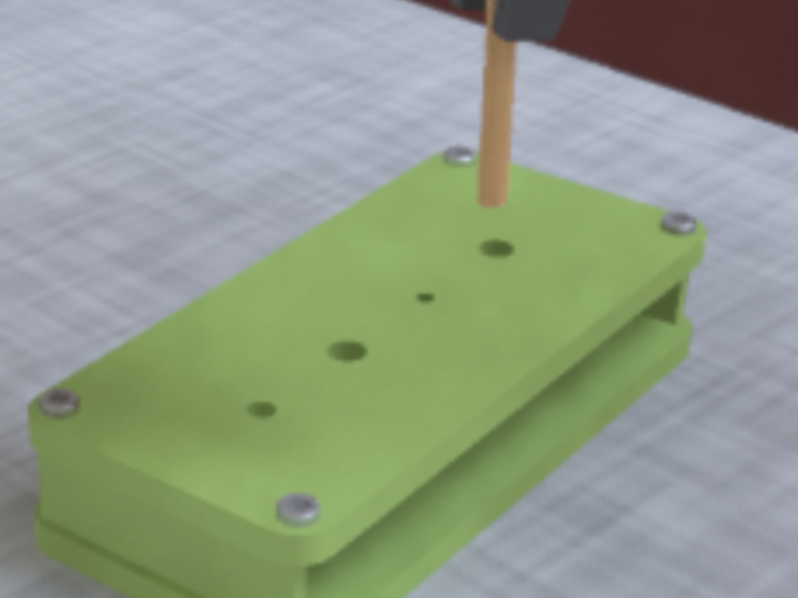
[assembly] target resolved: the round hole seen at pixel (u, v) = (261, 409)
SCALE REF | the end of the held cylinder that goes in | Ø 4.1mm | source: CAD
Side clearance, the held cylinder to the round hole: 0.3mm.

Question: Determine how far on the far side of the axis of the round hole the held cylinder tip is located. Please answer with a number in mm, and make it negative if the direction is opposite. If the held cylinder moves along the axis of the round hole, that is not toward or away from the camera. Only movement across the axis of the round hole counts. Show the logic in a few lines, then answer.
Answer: Tip at [492, 203], round hole at [261, 409]
Gap along the axis ≈ 44.3 mm
Pushed straight in, it lands at [469, 473]
Its miss has a component of 54.7 px towards the camera
Scale that way ≈ 3.58 px/mm
Offset = 54.7 / 3.58 = 15.3 mm
Final answer: -15.3
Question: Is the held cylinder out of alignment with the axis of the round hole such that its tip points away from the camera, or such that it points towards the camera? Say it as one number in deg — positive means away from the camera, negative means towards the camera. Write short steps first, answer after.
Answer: Tip at [492, 203]
20 mm back along its center line: [500, 62]
If it were straight, that would be at [503, 65]
The difference has a component of 3.4 px away from the camera
At about 2.96 px/mm, that's 3.4 / 2.96 = 1.1 mm
Its tail end leans asin(1.1 / 20) = 3° that way, so its tip points towards the camera
Final answer: -3
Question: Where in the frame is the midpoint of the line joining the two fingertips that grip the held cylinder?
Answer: [501, 20]
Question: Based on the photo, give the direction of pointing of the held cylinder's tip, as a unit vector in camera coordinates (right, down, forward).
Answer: [0.03, 0.87, 0.50]
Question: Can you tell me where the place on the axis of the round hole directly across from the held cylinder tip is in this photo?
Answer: [264, 149]
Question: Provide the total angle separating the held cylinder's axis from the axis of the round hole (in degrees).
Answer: 3°
